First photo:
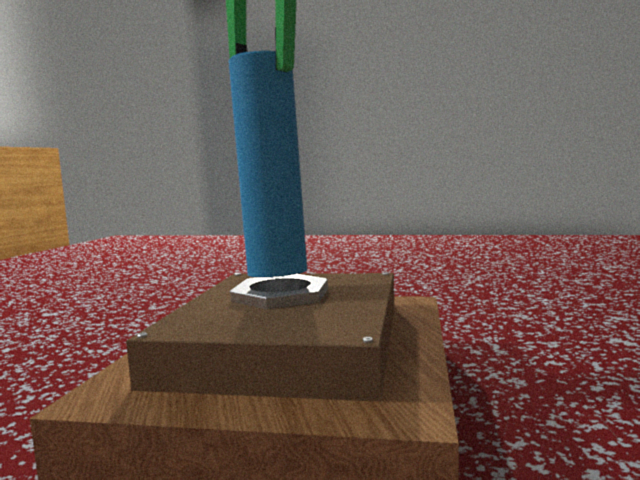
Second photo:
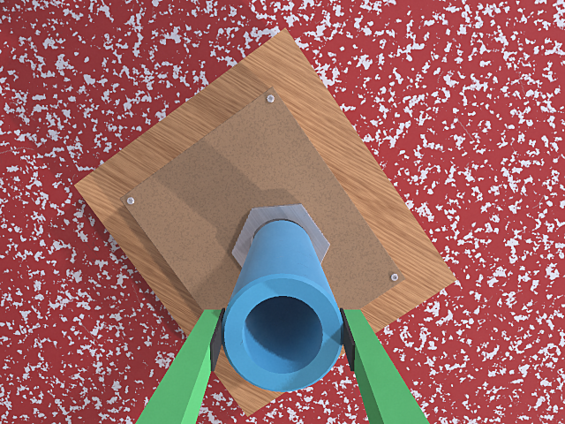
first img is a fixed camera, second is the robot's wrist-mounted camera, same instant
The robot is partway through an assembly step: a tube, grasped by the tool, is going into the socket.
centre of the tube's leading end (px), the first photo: (277,271)
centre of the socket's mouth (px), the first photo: (280,284)
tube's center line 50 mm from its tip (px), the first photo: (271,189)
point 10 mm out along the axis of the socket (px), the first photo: (279,268)
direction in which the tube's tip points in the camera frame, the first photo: [0.07, 0.99, 0.13]
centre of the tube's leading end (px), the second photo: (281,250)
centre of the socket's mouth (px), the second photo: (280,249)
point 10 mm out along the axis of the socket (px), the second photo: (279,252)
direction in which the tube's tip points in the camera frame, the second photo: [0.00, -0.10, 0.99]
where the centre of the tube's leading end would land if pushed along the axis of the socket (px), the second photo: (282,248)
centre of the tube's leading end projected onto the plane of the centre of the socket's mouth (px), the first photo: (278,284)
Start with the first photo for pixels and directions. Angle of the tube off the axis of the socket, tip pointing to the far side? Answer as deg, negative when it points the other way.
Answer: -1
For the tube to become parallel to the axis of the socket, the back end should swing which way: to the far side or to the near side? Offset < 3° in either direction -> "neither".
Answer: neither
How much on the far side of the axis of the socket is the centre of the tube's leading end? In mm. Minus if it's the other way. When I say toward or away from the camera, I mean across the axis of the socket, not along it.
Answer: 0.4
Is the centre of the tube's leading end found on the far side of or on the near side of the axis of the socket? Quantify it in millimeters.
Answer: far side, 0.4 mm
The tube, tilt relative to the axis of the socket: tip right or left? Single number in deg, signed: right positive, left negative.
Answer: 1
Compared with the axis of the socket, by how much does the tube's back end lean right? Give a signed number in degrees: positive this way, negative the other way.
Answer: -1
